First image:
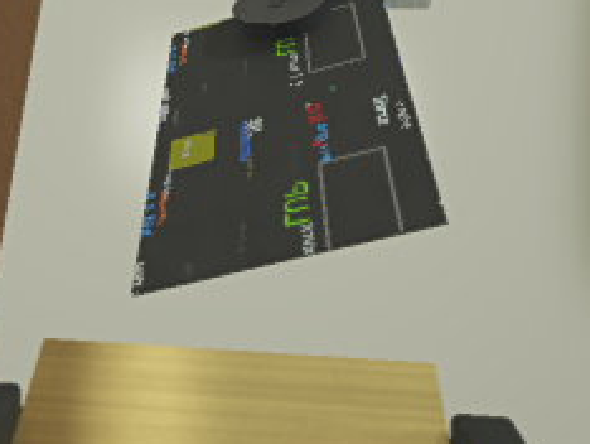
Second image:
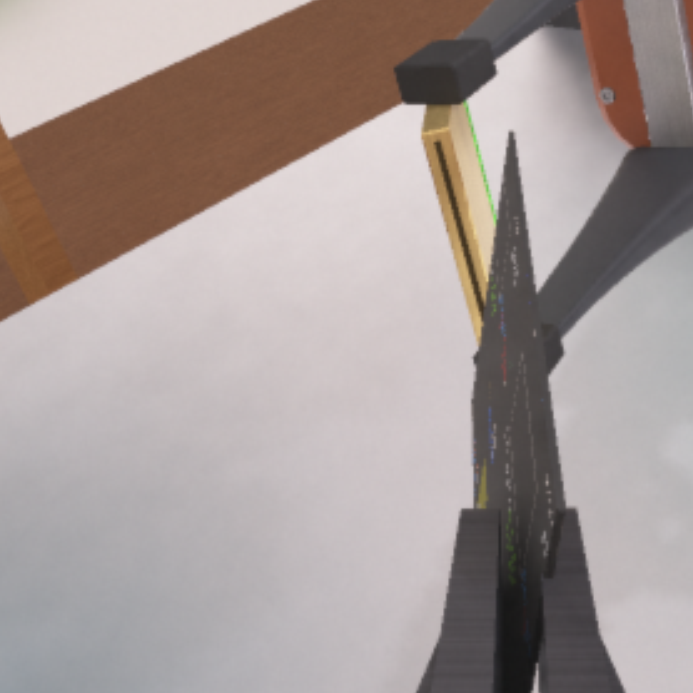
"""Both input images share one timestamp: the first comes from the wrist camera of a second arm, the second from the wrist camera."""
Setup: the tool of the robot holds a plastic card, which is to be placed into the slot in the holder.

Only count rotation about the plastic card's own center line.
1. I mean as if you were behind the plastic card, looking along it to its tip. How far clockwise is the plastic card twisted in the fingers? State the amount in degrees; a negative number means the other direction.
+7.9

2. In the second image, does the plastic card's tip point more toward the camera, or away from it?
away

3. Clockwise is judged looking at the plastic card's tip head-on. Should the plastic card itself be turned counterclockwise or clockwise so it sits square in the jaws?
clockwise
